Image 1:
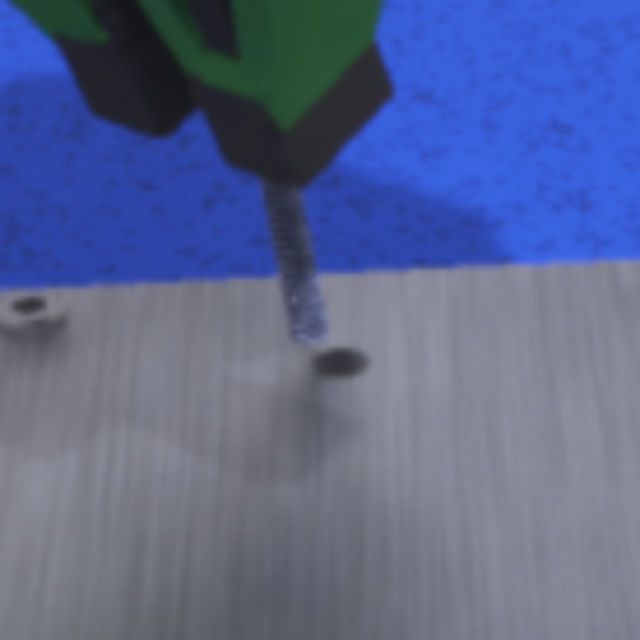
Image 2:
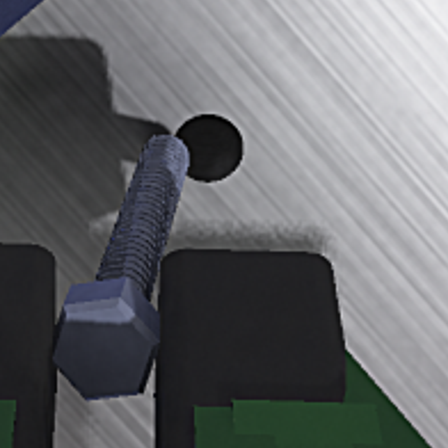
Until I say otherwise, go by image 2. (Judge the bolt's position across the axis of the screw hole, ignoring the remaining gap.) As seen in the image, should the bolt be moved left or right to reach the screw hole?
Right

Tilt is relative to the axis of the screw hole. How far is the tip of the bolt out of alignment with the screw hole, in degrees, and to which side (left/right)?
9 degrees, right

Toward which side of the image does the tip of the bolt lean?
Right
